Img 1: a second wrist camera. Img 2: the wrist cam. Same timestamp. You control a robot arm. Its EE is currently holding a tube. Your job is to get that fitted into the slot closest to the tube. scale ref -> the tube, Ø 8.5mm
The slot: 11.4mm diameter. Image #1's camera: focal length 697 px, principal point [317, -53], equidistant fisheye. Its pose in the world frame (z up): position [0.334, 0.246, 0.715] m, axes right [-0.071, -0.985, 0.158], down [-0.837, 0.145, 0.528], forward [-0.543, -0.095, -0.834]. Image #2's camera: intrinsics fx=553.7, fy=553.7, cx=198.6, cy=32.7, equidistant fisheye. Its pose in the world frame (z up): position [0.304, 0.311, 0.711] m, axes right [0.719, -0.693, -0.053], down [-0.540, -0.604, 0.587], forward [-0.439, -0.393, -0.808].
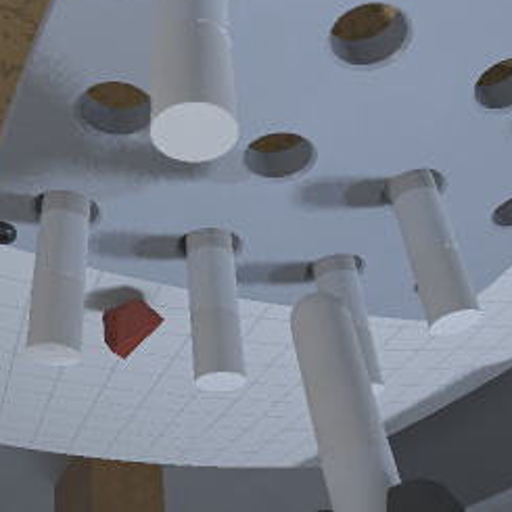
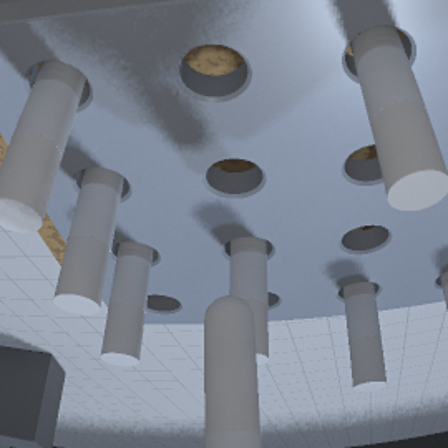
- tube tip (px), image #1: [314, 296]
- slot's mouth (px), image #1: [278, 159]
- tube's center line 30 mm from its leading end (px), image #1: [365, 491]
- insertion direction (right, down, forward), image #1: [-0.16, -0.53, 0.83]
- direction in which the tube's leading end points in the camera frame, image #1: [-0.20, -0.50, 0.84]
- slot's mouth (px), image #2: [234, 179]
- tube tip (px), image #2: [228, 298]
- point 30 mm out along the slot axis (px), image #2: [231, 316]
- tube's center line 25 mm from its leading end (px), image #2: [232, 435]
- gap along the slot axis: 2.50 cm
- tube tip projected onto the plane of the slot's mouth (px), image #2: [230, 188]
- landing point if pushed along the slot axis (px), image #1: [291, 166]

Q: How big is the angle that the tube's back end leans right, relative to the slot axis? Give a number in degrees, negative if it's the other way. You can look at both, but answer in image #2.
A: 3

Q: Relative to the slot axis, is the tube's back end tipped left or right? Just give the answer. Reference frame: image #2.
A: right

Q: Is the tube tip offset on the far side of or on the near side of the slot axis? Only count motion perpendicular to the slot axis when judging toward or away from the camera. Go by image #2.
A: far side

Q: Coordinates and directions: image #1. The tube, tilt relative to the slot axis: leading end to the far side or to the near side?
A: far side

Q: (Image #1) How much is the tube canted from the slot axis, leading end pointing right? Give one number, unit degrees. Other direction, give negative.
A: -3
